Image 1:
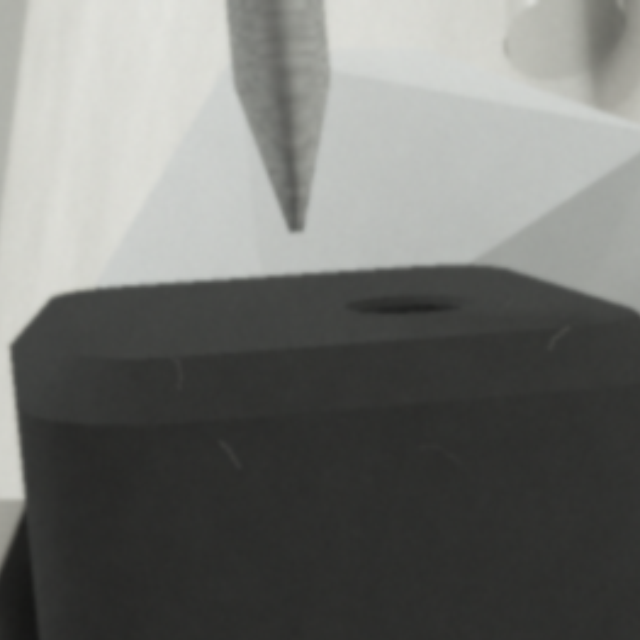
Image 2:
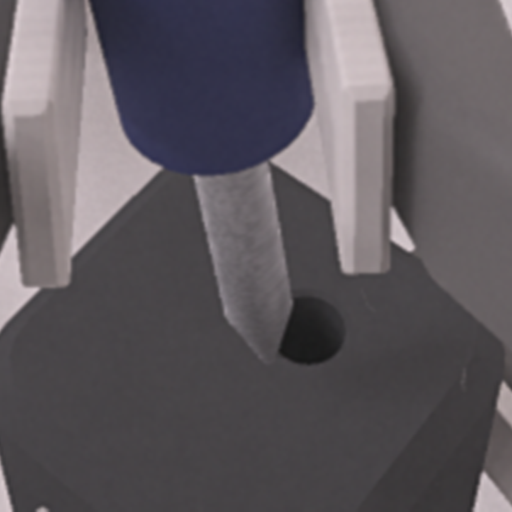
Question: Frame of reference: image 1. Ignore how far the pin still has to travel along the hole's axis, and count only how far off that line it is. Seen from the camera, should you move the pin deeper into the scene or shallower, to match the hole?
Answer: Deeper
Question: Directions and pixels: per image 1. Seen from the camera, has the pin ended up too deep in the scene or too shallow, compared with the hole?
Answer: Too shallow
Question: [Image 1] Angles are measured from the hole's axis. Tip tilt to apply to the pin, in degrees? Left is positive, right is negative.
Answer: +3°
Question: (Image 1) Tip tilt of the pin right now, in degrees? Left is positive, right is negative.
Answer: -3°
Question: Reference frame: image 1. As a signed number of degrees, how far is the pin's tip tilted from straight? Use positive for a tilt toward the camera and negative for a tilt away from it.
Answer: +7°
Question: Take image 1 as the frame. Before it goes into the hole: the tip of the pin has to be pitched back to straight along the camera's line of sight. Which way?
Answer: Away from the lens
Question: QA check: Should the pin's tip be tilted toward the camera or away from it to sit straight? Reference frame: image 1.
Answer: The tip should be tilted 7° away from the camera.
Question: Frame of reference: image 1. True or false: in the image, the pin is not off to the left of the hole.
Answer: False
